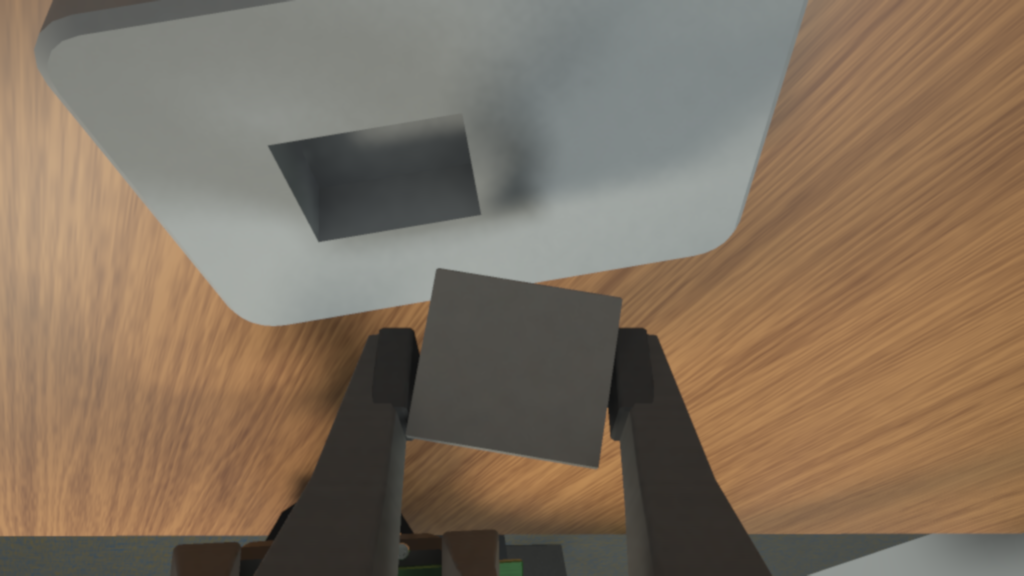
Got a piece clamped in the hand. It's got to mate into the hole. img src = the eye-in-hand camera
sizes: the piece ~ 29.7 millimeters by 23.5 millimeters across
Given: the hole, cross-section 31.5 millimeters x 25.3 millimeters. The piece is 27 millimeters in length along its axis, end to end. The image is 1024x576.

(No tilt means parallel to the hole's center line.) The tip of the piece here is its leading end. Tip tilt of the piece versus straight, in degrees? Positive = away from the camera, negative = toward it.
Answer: -27°

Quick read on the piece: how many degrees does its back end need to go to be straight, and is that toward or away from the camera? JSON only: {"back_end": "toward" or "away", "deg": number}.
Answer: {"back_end": "toward", "deg": 27}

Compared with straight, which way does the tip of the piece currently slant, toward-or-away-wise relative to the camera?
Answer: Toward the camera

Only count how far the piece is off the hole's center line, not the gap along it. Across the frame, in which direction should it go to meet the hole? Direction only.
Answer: left

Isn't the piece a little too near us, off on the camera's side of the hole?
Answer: No

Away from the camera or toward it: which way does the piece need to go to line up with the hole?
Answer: toward

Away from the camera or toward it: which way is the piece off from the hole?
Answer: away

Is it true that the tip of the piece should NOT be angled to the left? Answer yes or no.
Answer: no
